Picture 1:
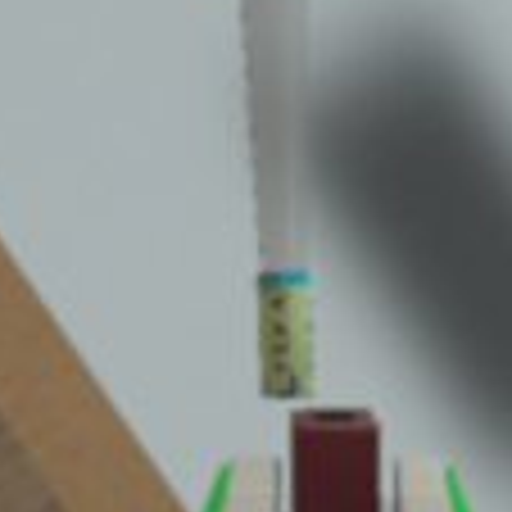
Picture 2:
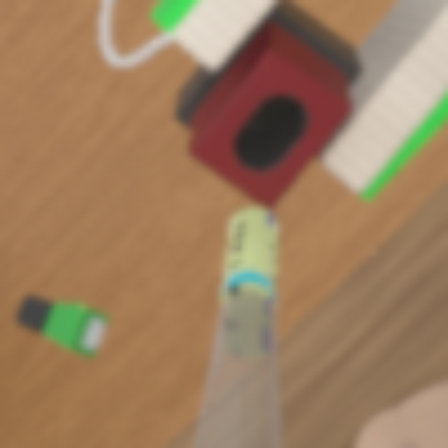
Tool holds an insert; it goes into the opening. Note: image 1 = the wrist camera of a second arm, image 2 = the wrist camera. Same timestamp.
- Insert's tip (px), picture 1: (287, 397)
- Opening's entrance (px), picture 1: (334, 416)
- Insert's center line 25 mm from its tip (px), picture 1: (280, 208)
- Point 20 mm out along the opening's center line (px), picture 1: (333, 255)
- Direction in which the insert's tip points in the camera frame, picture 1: [0.04, 1.00, 0.01]
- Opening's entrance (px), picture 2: (270, 133)
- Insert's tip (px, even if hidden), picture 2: (253, 242)
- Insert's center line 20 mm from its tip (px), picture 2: (246, 339)
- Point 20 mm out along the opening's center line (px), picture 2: (274, 198)
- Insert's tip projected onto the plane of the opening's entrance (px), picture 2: (253, 238)
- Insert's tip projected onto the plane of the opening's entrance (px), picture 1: (287, 405)
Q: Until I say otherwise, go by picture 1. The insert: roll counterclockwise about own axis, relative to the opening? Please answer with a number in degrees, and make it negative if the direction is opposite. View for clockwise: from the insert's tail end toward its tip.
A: 36.8
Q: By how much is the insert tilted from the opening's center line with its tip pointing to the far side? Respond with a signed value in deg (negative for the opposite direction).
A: -5.6
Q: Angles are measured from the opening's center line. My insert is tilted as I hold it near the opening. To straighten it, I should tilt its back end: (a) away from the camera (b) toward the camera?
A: b
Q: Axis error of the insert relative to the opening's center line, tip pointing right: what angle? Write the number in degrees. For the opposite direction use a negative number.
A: 1.8
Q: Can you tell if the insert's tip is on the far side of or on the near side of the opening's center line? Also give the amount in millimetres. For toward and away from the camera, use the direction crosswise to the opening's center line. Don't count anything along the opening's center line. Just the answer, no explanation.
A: Far side, 10 mm
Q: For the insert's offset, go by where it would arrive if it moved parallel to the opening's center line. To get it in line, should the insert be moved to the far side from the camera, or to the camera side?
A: To the camera side, 10 mm.
